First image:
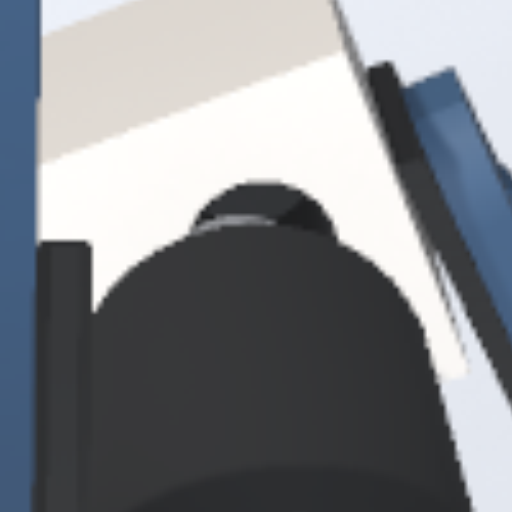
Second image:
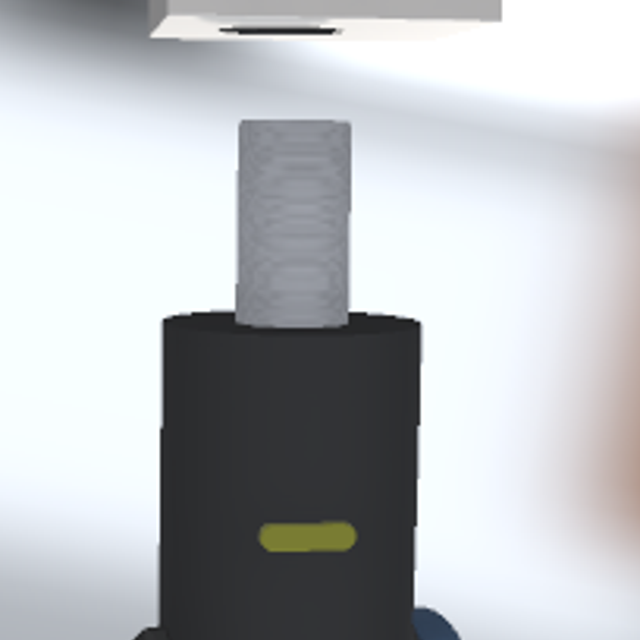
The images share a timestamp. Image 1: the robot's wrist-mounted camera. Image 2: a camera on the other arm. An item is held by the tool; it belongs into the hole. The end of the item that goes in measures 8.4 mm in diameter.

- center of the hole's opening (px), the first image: [262, 251]
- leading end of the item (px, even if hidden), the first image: [237, 278]
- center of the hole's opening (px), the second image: [280, 31]
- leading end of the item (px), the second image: [294, 120]
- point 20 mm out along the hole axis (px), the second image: [277, 306]
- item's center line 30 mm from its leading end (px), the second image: [287, 522]
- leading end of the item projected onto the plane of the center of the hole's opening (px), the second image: [295, 32]
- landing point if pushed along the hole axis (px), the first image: [231, 235]
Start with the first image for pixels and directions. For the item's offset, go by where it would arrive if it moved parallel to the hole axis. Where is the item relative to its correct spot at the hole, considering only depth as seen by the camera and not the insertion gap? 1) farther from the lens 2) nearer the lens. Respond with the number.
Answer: 2
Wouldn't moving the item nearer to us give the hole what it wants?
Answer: No
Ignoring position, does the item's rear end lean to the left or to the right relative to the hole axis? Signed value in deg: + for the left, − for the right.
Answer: 0
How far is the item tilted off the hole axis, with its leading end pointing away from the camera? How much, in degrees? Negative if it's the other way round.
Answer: 0
